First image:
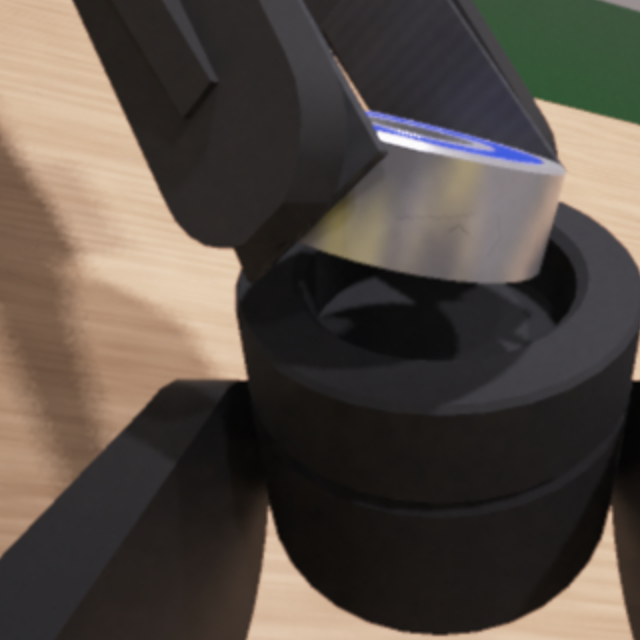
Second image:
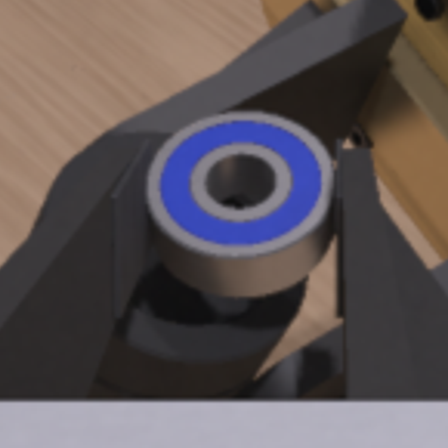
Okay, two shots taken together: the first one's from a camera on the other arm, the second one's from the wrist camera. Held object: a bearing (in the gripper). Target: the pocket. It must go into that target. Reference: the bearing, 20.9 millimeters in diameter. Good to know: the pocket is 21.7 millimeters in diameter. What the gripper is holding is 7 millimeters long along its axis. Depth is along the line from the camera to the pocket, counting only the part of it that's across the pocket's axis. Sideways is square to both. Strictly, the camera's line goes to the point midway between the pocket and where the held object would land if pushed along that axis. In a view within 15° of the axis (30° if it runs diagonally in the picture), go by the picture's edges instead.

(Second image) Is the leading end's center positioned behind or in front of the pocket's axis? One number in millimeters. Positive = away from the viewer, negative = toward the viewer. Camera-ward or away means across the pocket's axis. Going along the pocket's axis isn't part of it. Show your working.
The second image: leading end at (243,220), pocket at (180,239)
The first image: leading end at (393,228), pocket at (440,262)
Let g be the gap along the axis, d the offset away from the second image's camera, and s the offset to the right in the second image
s ≈ 5.1 mm
In the second image it looks 5.2 mm out along the axis: 0.64 g + 0.76 d - 0.02 s = 5.2
In the first image it looks 2.4 mm out along the axis: 0.84 g - 0.46 d - 0.28 s = 2.4
Solving: g = 5.7 mm, d = 2.1 mm
=> +2.1
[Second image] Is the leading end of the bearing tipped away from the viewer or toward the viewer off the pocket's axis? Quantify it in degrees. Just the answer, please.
away, 9°
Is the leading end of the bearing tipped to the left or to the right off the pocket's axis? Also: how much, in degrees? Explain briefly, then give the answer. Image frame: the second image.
Leading end at (243,220)
10 mm back along its center line: (239,163)
If it were straight, that would be at (275,168)
The difference has a component of 33.3 px to the left
At about 9.24 px/mm, that's 33.3 / 9.24 = 3.6 mm
Its back end leans asin(3.6 / 10) = 21° that way, so its leading end points to the right
=> right, 21°
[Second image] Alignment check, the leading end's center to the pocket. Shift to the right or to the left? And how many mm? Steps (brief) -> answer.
Leading end at (243,220), pocket at (180,239)
Gap along the axis ≈ 5.7 mm
Pushed straight in, it lands at (226,249)
Its miss has a component of 44.3 px to the right
Scale that way ≈ 8.74 px/mm
Offset = 44.3 / 8.74 = 5.1 mm
=> left, 5.1 mm
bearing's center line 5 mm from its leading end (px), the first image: (410,158)
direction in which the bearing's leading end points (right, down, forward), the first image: [-0.24, 0.96, 0.16]
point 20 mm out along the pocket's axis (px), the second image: (241,132)
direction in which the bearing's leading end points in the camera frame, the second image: [0.00, 0.69, 0.72]
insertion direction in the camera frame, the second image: [-0.39, 0.64, 0.67]
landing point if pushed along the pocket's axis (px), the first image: (396,295)
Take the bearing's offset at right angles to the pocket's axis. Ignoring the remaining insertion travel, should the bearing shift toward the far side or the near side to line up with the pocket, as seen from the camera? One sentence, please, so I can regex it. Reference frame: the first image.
It should shift toward the far side.
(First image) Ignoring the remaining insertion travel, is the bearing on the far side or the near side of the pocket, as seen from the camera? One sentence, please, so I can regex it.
It is on the near side.
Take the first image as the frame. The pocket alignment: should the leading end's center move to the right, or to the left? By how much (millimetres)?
right, 3.4 mm
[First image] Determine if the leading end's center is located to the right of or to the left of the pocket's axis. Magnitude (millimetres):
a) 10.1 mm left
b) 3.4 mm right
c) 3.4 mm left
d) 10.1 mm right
c
